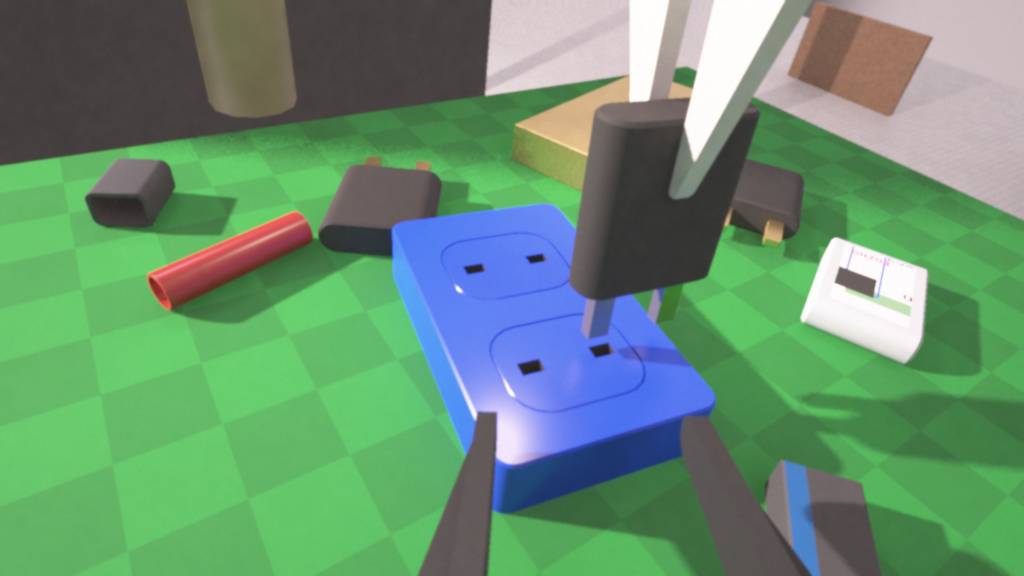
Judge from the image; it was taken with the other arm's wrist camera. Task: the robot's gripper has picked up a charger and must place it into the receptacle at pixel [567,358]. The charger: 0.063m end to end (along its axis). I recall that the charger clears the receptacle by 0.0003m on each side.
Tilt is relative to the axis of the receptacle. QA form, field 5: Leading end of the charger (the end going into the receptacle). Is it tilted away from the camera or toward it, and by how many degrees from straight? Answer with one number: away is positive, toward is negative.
-3°

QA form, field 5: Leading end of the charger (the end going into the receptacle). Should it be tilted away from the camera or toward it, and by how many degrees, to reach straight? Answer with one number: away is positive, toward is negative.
3°

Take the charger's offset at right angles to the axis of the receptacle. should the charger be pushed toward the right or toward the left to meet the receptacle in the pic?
toward the left

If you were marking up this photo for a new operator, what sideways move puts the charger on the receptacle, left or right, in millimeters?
Left, 14 mm

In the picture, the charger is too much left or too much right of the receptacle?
Too much right

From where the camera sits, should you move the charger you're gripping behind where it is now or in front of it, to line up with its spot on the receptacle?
In front

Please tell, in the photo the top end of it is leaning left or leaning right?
left

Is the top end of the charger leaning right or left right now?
Left

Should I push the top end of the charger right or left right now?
Right
